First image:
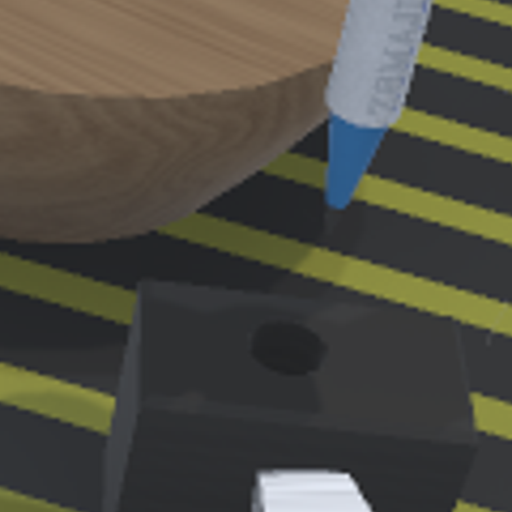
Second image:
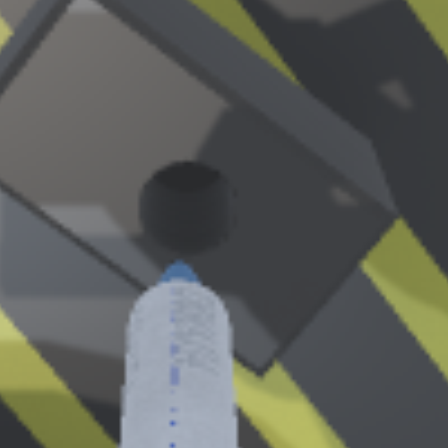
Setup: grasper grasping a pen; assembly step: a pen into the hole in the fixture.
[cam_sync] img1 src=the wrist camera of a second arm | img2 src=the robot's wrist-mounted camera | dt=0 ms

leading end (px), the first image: (328, 232)
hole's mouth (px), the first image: (287, 346)
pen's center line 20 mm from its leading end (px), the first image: (364, 99)
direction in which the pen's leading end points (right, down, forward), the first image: [-0.11, 0.74, 0.66]
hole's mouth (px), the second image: (188, 208)
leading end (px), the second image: (179, 259)
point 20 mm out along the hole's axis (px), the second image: (189, 267)
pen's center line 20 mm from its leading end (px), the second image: (179, 330)
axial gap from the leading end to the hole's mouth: 19 mm
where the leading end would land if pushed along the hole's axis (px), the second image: (179, 204)
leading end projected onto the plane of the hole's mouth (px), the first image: (296, 346)
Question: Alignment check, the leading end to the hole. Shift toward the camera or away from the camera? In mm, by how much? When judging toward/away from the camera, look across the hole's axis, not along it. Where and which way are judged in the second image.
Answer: 1 mm away
